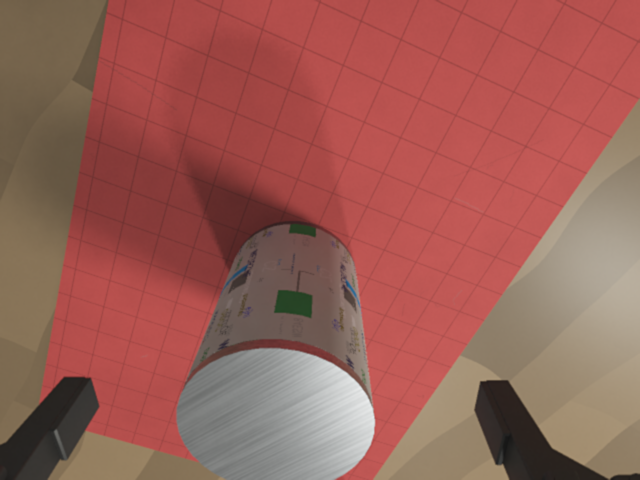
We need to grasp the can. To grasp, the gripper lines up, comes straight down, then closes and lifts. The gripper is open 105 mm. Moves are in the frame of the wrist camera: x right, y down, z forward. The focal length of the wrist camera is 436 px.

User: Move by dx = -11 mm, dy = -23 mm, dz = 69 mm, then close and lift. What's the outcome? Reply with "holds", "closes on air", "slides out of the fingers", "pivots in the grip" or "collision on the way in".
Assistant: slides out of the fingers

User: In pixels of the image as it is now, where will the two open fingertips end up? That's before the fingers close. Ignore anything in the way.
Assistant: [152, 283] and [394, 284]

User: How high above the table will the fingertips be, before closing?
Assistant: 65 mm

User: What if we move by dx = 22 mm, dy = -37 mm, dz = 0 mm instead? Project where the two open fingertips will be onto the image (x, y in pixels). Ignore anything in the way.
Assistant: [174, 257] and [556, 259]

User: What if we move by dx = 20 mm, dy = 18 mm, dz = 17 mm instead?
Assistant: [186, 428] and [521, 432]
